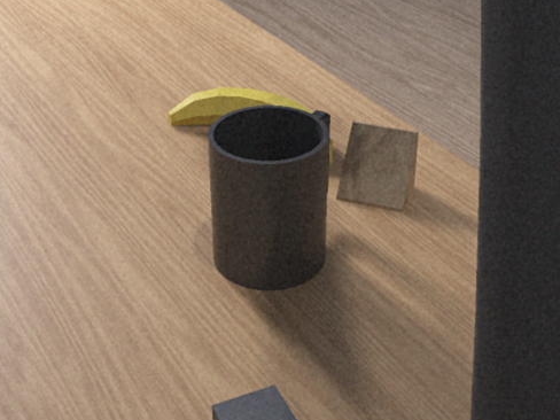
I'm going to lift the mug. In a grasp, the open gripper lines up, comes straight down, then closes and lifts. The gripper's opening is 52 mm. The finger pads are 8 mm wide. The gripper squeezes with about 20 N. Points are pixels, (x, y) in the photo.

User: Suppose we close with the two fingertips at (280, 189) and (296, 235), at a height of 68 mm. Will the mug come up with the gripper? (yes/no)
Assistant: yes
